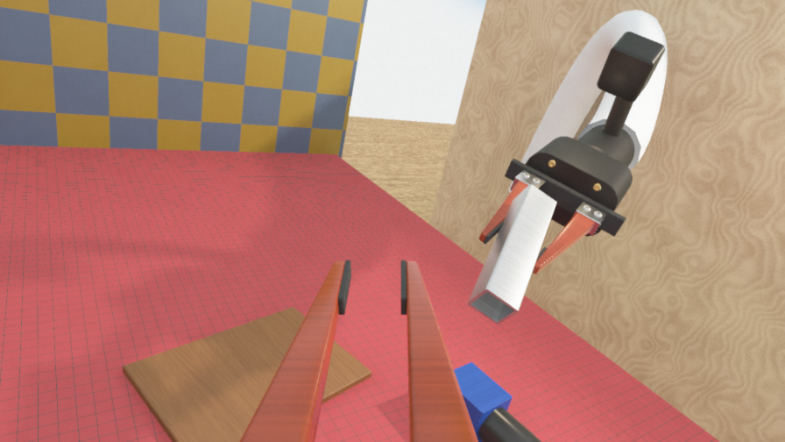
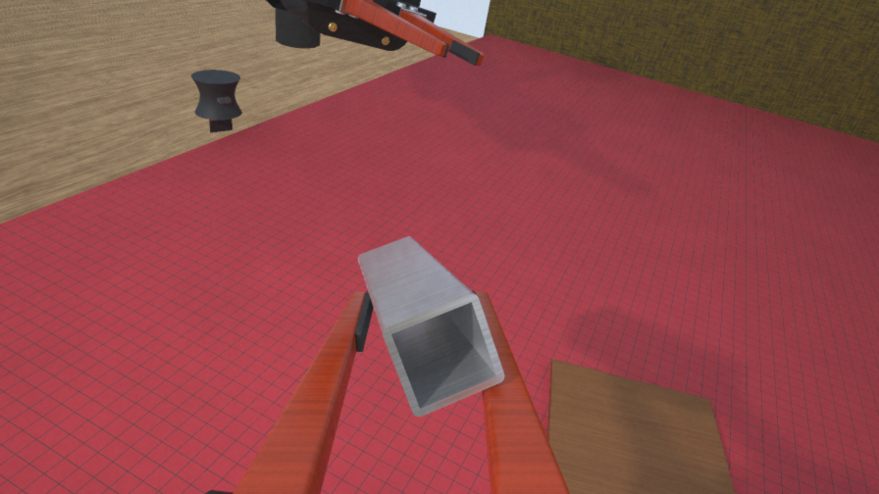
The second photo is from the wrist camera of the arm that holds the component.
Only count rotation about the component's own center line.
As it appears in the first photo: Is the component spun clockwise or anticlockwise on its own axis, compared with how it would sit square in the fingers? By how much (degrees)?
clockwise, 19°

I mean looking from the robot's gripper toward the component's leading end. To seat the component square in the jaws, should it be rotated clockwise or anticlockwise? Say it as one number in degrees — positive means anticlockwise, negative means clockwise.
-19

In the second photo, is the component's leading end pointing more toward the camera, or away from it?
away

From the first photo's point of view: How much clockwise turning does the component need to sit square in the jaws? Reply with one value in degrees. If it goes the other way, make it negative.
-19
